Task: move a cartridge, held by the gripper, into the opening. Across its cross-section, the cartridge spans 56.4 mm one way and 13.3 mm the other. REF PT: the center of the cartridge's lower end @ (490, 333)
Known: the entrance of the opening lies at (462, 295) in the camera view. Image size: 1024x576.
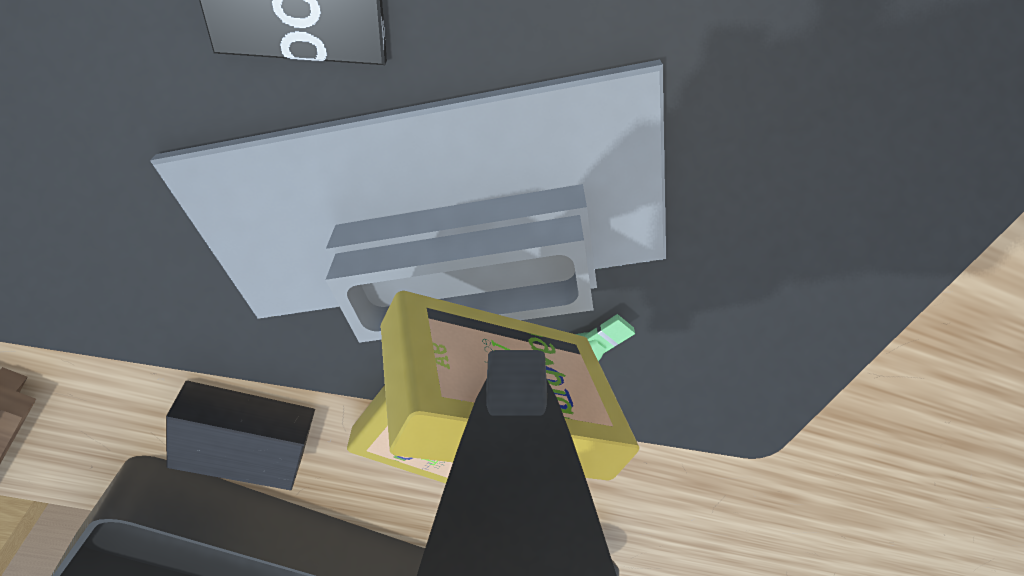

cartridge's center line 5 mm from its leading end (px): (494, 346)
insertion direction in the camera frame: [0.00, -0.66, 0.75]
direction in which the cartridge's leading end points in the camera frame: [-0.23, -0.61, 0.76]
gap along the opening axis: 0.75 cm
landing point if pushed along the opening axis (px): (491, 313)
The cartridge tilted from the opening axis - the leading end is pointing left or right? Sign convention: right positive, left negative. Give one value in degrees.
-13
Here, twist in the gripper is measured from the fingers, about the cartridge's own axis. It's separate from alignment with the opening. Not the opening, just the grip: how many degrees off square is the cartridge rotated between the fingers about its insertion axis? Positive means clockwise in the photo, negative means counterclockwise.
28°
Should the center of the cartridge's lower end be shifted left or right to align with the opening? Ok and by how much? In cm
0.81 cm left
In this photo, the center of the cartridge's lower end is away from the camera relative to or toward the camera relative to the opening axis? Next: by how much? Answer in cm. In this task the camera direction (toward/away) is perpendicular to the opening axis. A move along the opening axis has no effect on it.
0.59 cm away
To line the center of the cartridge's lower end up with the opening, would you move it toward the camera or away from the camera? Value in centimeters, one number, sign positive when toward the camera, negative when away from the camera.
+0.59
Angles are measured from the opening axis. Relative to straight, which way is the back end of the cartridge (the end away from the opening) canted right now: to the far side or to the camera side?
Camera side
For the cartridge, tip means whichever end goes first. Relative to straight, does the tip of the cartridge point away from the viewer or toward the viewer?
away
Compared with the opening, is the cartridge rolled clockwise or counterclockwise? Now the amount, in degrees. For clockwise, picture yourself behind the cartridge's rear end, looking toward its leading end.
39° clockwise
